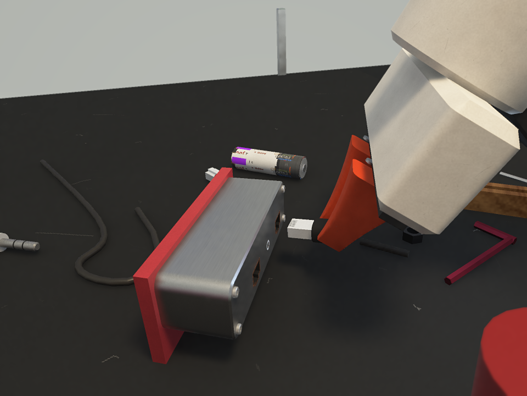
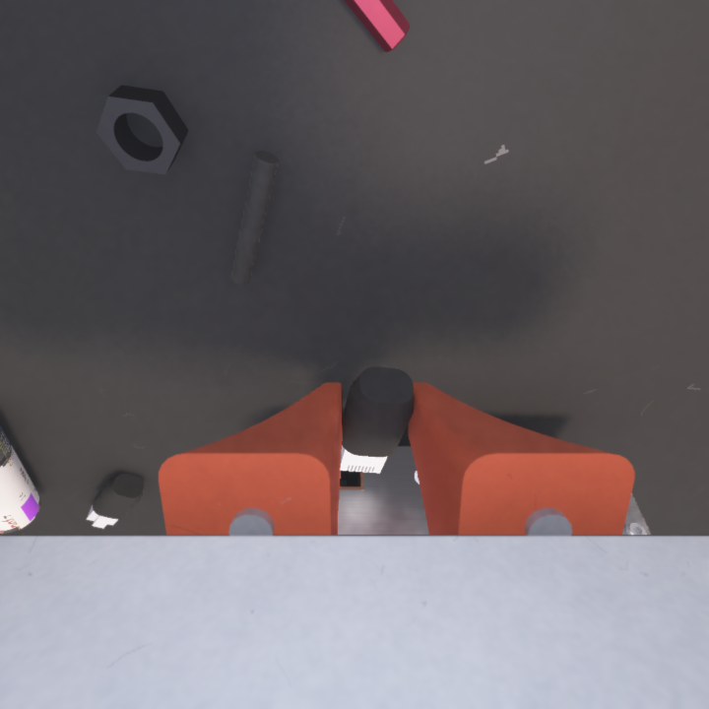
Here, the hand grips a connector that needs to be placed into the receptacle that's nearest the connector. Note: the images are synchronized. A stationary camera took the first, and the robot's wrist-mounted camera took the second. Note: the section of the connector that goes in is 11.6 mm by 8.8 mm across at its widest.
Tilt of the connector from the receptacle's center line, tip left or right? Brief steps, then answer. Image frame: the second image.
Tip at (359, 461)
30 mm back along its center line: (379, 405)
If it were straight, that would be at (369, 397)
The difference has a component of 10.3 px right
At about 4.24 px/mm, that's 10.3 / 4.24 = 2.4 mm
Its tail end leans asin(2.4 / 30) = 5° that way, so its tip points left
Answer: Left
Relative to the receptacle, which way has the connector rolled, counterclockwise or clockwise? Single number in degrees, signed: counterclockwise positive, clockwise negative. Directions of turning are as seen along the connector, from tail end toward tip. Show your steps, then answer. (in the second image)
Across its tip, its midline runs from (339, 459) to (379, 462)
Matched to the receptacle, that would run from (339, 460) to (379, 462)
So it's rolled about 1° clockwise
Answer: -1
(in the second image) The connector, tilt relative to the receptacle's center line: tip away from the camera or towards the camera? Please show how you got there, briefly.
If it were straight, the connector would be seen about 29° from end-on
It's seen about 27° from end-on
Its tail end leans 29 - 27 = 2° towards the camera, so its tip points away from the camera
Answer: Away
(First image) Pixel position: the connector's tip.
(289, 227)
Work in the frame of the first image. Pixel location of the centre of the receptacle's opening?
(277, 222)
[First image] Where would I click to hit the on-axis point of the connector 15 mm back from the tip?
(313, 229)
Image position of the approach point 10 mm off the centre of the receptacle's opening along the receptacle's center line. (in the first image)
(293, 223)
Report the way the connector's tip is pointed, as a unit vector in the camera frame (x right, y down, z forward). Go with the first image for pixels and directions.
[-0.94, -0.06, 0.33]
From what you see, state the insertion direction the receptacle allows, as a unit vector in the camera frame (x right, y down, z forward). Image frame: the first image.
[-0.97, -0.08, 0.23]
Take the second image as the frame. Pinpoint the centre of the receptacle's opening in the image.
(340, 475)
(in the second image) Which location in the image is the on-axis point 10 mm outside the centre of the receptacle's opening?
(341, 458)
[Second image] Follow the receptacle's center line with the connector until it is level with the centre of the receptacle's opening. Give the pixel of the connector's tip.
(357, 475)
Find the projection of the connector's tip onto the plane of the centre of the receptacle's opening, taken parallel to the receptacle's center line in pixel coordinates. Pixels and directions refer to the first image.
(275, 226)
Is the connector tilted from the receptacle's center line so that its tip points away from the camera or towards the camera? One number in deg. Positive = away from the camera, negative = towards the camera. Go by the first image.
5
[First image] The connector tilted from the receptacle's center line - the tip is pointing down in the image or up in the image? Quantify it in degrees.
Down, 1°
